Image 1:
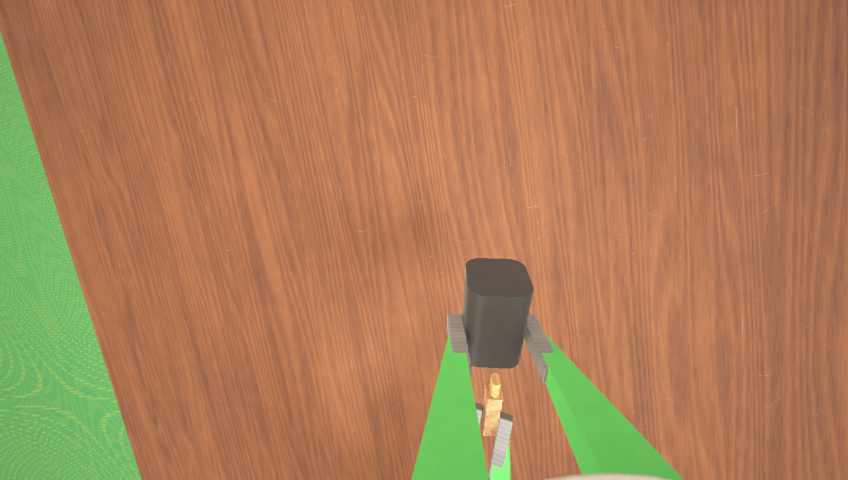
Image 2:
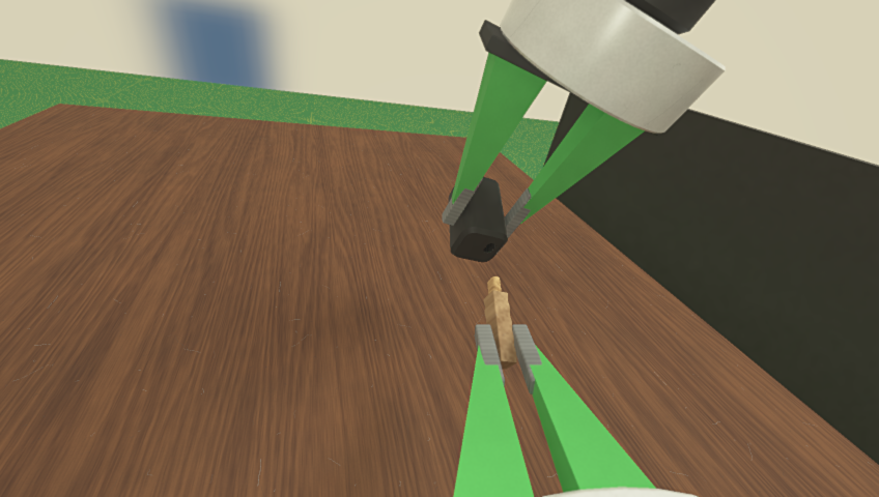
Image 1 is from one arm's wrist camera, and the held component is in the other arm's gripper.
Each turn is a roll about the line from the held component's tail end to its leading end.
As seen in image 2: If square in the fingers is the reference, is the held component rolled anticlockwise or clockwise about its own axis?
clockwise
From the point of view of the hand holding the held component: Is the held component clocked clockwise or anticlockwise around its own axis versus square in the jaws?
clockwise
